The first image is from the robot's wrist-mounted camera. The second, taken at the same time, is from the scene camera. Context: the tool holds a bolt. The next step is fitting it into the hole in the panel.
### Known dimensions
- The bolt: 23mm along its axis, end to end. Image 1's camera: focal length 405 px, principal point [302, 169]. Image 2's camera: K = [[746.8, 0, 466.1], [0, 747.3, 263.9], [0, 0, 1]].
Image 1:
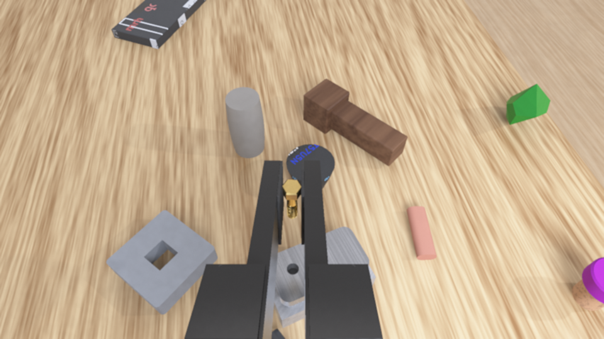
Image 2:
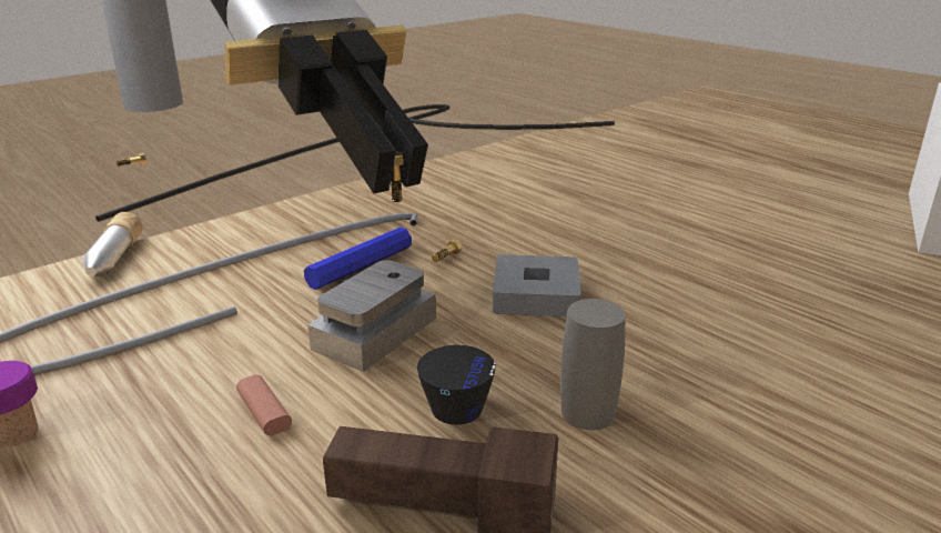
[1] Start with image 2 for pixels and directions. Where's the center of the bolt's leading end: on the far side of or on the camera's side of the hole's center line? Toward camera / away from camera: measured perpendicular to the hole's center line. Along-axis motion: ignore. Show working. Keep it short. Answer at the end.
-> Image 2: tip at [397, 200], hole at [393, 275]
Image 1: tip at [292, 214], hole at [292, 268]
Let g be the gap along the axis, d the offset away from image 2's camera, and s the offset to the right in image 2
s ≈ 3.5 mm
In image 2 it looks 33.9 mm out along the axis: 0.89 g + 0.46 d = 33.9
In image 1 it looks 24.5 mm out along the axis: 0.4 g - 0.81 d + 0.43 s = 24.5
Solving: g = 42.0 mm, d = -7.6 mm
=> Camera's side

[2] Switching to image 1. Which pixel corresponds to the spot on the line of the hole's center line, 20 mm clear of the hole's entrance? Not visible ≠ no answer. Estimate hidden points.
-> [292, 252]

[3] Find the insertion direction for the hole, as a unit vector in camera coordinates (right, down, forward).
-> [-0.01, 0.61, 0.79]

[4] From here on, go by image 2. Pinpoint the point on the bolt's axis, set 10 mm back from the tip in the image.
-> [396, 180]

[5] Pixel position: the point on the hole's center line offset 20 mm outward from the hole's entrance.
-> [391, 238]

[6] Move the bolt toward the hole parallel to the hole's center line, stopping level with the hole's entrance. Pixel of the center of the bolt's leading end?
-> [401, 282]

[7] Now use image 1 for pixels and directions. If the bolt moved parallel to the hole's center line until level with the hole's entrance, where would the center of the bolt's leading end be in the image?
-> [293, 254]

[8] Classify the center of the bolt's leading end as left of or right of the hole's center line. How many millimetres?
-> 0.5 mm right

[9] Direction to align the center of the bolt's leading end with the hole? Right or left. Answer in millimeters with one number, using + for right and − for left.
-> -0.5
